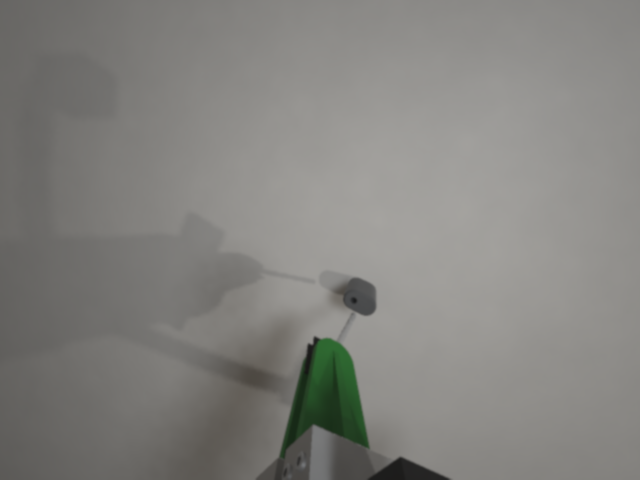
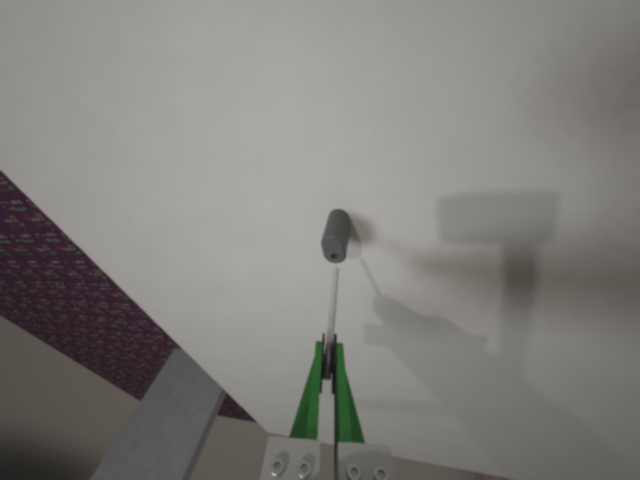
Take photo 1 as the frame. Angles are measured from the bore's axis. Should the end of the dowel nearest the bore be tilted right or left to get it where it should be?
left

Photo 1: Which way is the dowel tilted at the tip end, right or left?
Right

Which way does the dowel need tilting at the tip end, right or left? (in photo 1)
Left

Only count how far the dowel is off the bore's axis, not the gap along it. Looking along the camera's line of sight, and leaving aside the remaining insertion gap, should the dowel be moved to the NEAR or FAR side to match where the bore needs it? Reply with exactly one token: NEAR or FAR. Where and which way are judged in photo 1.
NEAR

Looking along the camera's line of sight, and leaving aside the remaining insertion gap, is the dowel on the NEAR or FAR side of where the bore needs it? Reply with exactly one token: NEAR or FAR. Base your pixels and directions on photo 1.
FAR

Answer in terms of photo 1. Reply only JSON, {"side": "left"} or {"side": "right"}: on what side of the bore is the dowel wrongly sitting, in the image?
{"side": "right"}

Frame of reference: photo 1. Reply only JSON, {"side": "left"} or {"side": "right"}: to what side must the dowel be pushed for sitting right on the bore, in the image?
{"side": "left"}
